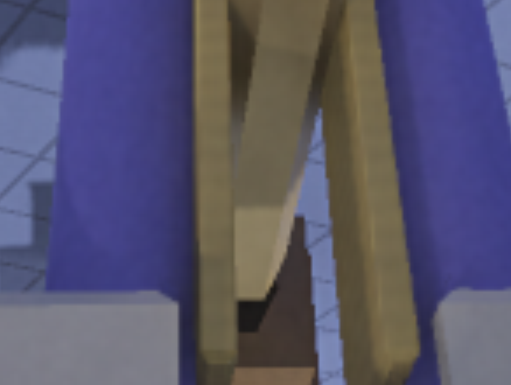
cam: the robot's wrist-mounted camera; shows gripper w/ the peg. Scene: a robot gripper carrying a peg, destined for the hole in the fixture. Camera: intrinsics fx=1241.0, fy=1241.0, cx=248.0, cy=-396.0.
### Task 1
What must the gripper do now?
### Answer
It's lined up and straight, so guide it straight in.
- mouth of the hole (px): (231, 287)
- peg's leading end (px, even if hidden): (238, 259)
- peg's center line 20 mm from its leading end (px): (261, 126)
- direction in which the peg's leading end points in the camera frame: [-0.08, 0.77, 0.63]
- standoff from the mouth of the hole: 5.2 mm
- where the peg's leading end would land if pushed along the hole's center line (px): (233, 287)
